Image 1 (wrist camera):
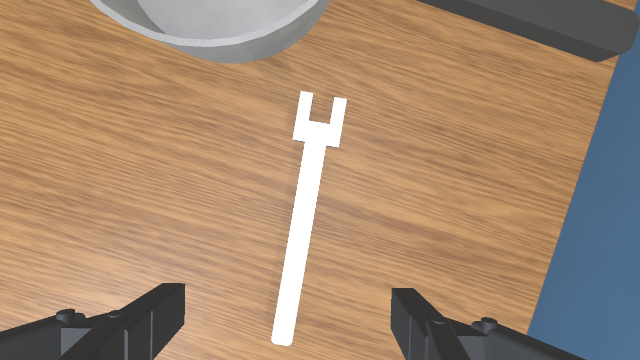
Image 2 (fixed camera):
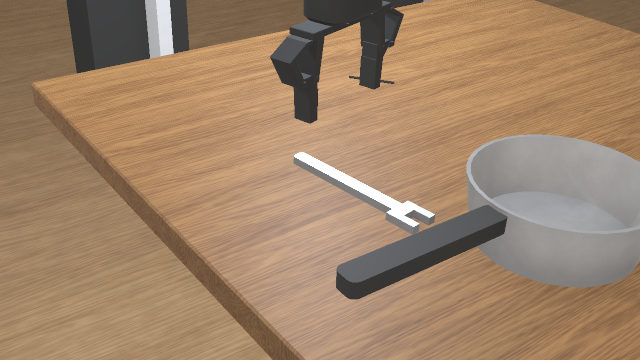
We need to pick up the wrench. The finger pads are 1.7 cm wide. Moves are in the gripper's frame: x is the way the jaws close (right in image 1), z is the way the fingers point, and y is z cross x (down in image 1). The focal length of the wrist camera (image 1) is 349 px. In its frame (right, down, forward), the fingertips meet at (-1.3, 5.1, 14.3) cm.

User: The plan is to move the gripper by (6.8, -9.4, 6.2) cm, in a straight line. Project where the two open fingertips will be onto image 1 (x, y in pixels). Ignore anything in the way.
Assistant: (344, 105) and (488, 109)

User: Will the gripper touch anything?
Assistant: No
